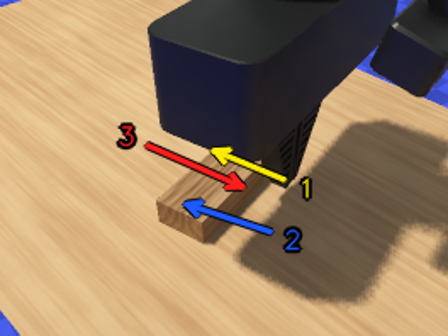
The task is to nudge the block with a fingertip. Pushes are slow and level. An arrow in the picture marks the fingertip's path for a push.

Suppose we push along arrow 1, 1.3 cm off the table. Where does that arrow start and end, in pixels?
From (283, 179) to (214, 150)

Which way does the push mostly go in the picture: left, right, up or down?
left

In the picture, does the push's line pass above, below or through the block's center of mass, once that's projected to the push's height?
Above it

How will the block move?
It slides, and turns counterclockwise by about 50° (seen from above).
